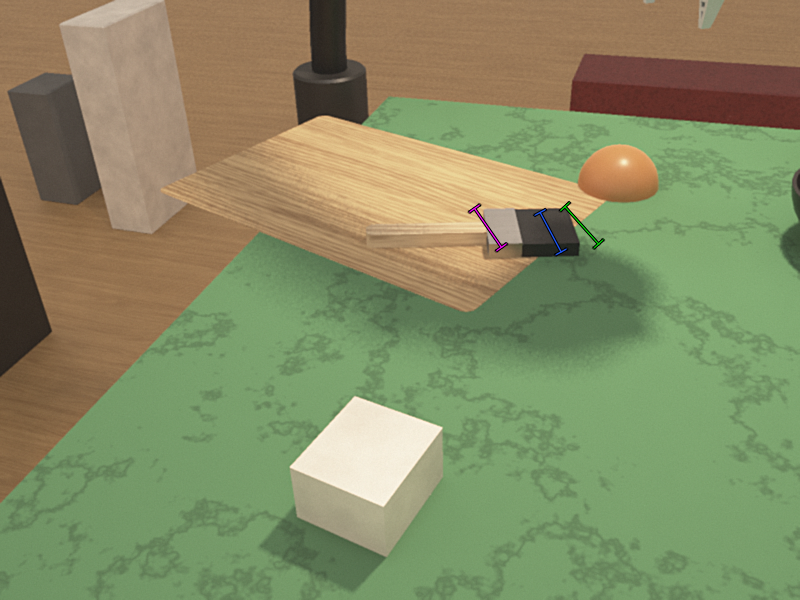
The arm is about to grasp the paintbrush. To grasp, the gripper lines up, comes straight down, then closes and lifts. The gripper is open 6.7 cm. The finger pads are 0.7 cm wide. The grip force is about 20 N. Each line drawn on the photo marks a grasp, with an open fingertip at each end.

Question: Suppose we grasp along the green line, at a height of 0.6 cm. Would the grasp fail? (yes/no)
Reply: yes
